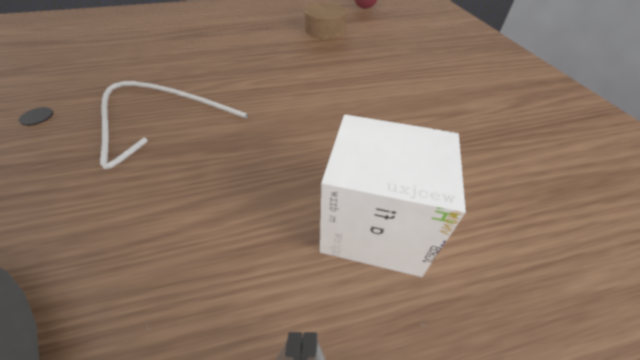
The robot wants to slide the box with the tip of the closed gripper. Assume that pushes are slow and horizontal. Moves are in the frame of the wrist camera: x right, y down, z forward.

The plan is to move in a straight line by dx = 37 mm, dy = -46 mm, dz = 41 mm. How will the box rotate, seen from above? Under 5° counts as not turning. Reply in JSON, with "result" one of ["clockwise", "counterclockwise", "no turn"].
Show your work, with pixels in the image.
The push goes from [302, 345] to [370, 224].
In the image, it goes mostly up.
The center of mass is at [384, 197]. Projected to the push's height, it's at [380, 209].
The push's line passes through the center of mass.
Pushing up, through the center of mass, slides it with almost no turn.
Answer: {"result": "no turn"}

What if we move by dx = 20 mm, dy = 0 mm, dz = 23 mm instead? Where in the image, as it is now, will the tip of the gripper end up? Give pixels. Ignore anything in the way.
[343, 320]

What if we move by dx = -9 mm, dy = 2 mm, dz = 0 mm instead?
[282, 351]

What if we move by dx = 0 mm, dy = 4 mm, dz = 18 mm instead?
[304, 333]

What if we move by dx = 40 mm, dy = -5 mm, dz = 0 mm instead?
[394, 334]

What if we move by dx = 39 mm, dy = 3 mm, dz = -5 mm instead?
[396, 359]

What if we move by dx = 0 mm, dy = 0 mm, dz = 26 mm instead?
[305, 318]
